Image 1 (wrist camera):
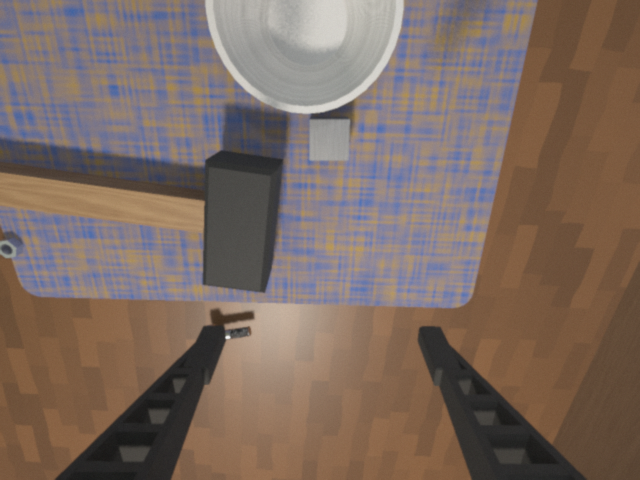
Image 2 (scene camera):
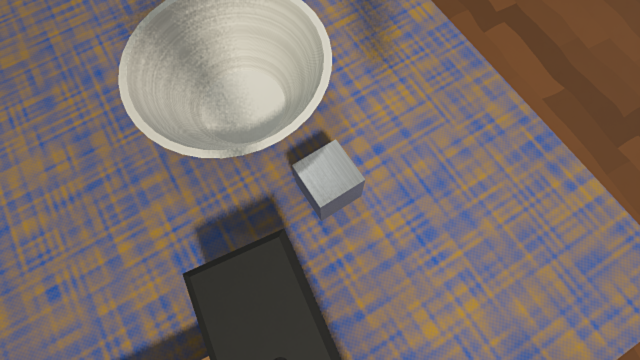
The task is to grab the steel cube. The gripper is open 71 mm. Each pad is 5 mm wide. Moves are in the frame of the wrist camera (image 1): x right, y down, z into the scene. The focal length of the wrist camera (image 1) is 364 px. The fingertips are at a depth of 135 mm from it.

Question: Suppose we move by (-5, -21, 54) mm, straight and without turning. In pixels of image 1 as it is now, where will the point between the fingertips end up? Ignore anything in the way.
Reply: (311, 265)

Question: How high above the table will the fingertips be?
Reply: 72 mm

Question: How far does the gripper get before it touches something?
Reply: All the way
